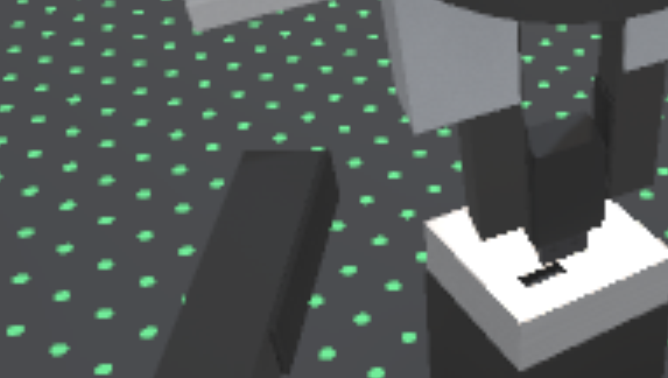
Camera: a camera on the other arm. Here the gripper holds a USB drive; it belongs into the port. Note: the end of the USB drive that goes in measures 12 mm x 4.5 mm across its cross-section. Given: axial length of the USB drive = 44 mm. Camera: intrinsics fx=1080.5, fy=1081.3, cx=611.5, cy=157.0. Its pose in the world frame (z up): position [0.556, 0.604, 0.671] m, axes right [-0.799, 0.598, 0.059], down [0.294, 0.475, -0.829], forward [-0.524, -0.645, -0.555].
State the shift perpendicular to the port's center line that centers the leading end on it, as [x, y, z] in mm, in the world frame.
[2.2, -4.4, 0.0]
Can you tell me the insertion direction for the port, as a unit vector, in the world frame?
[0.00, 0.00, -1.00]
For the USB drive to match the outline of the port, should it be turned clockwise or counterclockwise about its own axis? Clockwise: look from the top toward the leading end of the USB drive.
counterclockwise
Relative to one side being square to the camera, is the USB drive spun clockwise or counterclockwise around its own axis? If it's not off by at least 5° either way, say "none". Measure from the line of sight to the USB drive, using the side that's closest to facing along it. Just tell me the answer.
counterclockwise
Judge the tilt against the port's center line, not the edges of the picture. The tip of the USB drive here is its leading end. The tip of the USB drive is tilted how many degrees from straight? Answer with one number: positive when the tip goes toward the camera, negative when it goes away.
-16°
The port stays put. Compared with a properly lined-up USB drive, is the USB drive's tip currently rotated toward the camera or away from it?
The tip is rotated 16° away from the camera.
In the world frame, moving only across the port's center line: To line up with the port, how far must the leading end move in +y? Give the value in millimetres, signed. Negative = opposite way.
-4.4
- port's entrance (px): [542, 274]
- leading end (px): [561, 251]
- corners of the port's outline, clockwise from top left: [516, 277], [557, 260], [568, 271], [527, 288]
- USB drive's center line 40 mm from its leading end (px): [561, 145]
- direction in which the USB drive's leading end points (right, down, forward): [-0.04, 0.64, 0.77]
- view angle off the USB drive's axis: 35°
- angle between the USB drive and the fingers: 0°
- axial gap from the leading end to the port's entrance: 9.2 mm
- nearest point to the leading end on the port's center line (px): [543, 245]
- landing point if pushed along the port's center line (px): [560, 280]
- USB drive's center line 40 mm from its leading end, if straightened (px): [567, 111]
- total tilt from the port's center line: 16°
